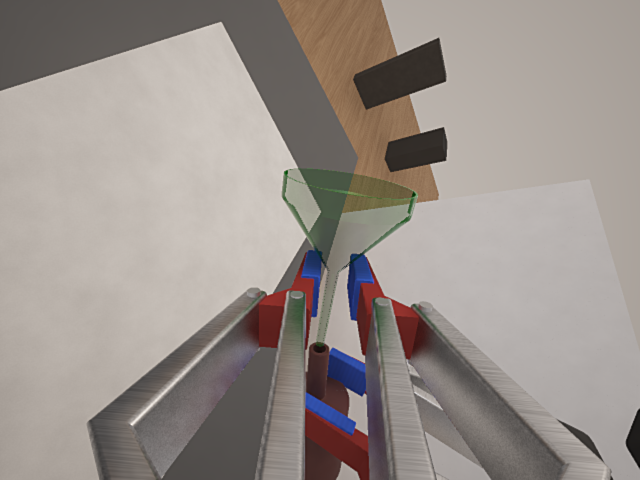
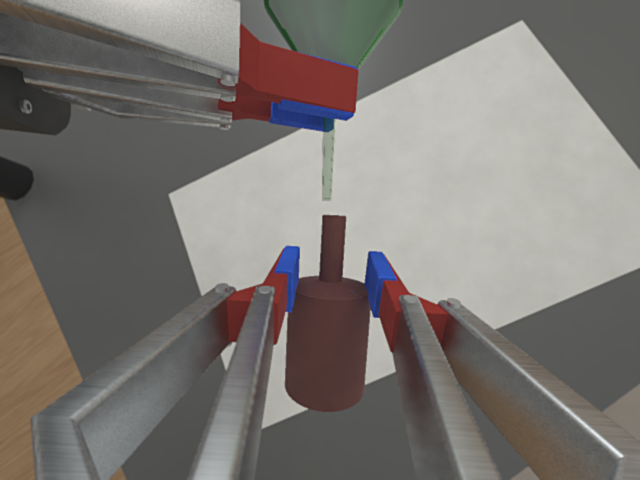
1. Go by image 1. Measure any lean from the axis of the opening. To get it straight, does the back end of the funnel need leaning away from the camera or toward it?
Away from the camera
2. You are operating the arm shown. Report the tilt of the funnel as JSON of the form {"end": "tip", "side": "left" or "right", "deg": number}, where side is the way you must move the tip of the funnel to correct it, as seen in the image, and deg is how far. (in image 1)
{"end": "tip", "side": "right", "deg": 5}
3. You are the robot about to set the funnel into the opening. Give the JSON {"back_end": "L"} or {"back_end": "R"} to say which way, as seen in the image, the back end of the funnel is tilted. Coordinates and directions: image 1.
{"back_end": "R"}
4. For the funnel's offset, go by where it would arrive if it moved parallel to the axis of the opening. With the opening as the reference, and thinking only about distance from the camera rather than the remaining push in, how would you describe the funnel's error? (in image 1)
Closer to the camera than the target
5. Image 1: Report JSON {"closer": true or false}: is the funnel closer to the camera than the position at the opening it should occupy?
{"closer": true}
